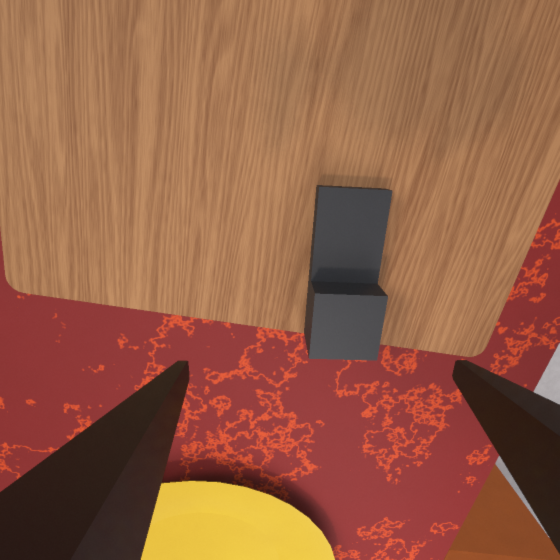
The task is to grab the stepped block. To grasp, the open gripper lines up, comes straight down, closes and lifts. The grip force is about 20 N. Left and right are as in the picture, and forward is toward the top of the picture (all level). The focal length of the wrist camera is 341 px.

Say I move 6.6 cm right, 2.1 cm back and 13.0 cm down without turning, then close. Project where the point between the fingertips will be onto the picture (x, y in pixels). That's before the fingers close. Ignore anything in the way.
(387, 285)

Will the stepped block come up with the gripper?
No

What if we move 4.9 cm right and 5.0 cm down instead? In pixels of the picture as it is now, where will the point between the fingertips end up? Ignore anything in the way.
(409, 305)
